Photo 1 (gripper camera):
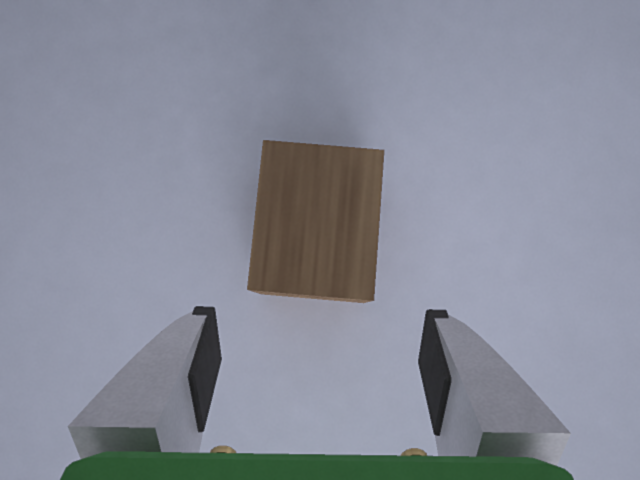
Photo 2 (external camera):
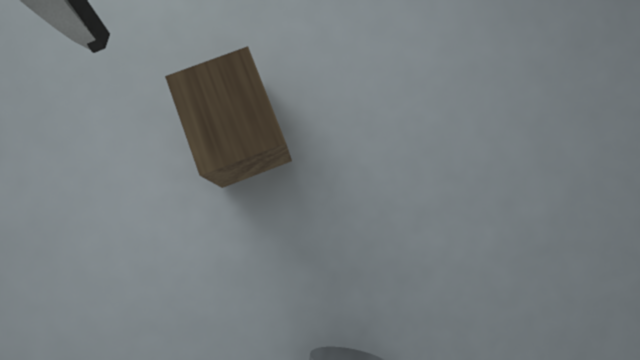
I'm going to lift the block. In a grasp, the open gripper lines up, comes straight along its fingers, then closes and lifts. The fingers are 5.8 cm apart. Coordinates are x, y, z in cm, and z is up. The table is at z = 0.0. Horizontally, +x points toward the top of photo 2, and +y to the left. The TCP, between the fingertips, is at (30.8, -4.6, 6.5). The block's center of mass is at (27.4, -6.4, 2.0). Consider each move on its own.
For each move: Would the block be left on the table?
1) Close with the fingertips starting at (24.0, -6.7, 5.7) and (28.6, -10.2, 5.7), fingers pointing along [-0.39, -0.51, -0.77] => Yes
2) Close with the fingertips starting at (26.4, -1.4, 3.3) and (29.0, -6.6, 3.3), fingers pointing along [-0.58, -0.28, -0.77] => Yes
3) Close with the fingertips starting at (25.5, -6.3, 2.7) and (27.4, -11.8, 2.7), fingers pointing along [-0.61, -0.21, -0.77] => Yes
